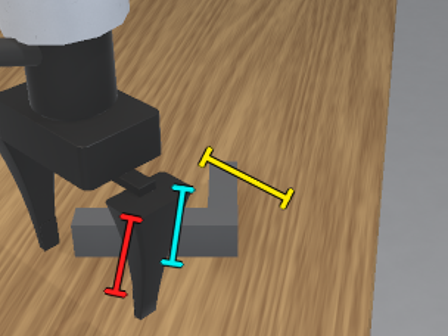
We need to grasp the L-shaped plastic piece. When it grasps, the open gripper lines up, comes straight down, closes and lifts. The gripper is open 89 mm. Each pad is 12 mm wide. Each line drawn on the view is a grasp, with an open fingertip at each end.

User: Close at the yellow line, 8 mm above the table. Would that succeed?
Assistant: No.
